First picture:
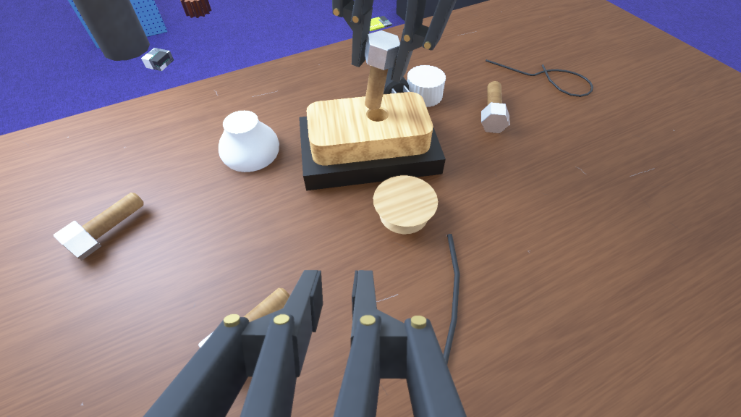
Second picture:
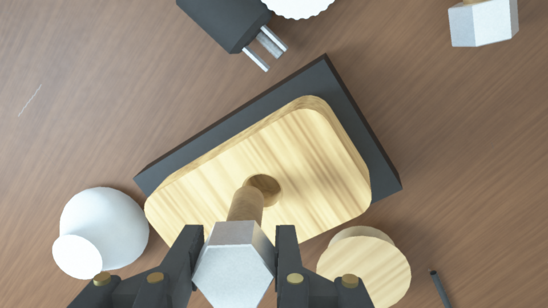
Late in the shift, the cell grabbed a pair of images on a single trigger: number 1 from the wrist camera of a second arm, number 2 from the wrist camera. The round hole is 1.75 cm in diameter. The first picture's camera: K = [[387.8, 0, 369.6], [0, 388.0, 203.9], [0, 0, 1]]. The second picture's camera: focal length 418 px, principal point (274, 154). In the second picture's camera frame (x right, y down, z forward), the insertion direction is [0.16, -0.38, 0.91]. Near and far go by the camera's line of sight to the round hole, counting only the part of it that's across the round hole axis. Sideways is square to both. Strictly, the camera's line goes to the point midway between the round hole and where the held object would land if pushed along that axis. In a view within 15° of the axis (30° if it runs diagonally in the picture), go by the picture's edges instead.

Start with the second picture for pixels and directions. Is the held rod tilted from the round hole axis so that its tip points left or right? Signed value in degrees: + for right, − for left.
-5

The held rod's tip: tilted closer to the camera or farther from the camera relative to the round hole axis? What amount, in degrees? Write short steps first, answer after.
If it were straight, the held rod would be seen about 31° from end-on
It's seen about 25° from end-on
Its back end leans 31 - 25 = 6° closer to the camera, so its tip points farther from the camera
Answer: farther, 6°

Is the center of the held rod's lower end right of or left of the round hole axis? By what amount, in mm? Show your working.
Tip at (248, 198), round hole at (262, 192)
Gap along the axis ≈ 6.7 mm
Pushed straight in, it lands at (251, 191)
Its miss has a component of 9.8 px left
Scale that way ≈ 2.15 px/mm
Offset = 9.8 / 2.15 = 4.6 mm
Answer: left, 4.6 mm

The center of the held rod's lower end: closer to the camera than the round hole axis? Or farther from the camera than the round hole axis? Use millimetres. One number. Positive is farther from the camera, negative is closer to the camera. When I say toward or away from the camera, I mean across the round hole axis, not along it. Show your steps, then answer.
The second picture: tip at (248, 198), round hole at (262, 192)
The first picture: tip at (372, 106), round hole at (377, 113)
Let g be the gap along the axis, d the offset away from the second picture's camera, and s the offset to the right in the second picture
s ≈ -4.5 mm
In the second picture it looks 4.8 mm out along the axis: 0.49 g + 0.87 d + 0.02 s = 4.8
In the first picture it looks 6.4 mm out along the axis: 0.77 g - 0.45 d - 0.45 s = 6.4
Solving: g = 6.7 mm, d = 1.8 mm
Answer: 1.8

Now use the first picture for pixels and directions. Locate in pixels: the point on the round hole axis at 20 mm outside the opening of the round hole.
(377, 94)

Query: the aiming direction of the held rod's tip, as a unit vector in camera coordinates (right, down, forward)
[-0.14, 0.61, 0.78]

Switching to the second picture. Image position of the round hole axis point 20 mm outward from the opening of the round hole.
(253, 214)

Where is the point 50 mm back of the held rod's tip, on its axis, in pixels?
(236, 260)

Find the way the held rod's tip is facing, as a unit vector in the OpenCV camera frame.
[0.03, -0.32, 0.95]

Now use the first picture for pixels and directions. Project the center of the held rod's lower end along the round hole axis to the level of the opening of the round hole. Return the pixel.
(372, 112)

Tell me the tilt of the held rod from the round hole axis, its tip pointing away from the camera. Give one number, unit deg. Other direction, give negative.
-1
